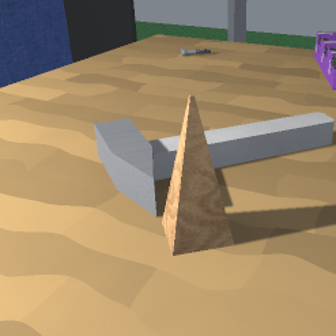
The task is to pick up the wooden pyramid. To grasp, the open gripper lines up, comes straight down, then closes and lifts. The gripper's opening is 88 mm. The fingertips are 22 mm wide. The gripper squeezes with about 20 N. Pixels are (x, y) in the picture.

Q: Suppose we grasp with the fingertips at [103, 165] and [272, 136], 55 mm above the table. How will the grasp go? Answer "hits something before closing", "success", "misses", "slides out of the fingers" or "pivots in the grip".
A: success
